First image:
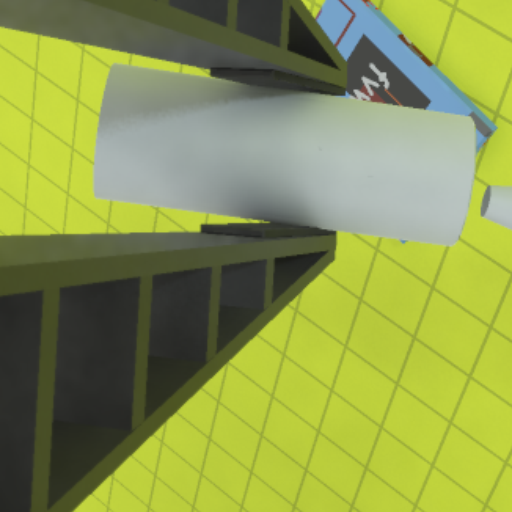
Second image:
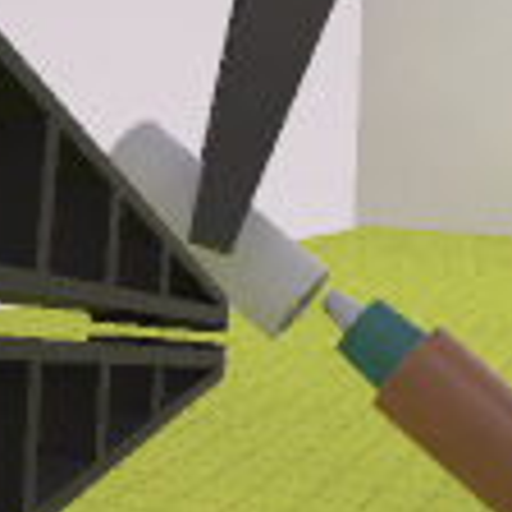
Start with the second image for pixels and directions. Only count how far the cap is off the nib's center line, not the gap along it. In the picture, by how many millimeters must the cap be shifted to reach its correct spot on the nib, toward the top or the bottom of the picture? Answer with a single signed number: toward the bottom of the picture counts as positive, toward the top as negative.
-5 mm

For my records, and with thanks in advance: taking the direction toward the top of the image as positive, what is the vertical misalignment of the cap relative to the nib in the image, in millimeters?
-5 mm

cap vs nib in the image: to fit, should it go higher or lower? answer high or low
high

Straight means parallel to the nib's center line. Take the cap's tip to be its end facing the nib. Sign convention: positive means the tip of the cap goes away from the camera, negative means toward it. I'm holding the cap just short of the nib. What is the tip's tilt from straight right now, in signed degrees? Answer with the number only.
5

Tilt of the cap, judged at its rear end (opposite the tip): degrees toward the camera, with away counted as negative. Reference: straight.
5°

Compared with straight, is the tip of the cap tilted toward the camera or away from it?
The tip is tilted 5° away from the camera.
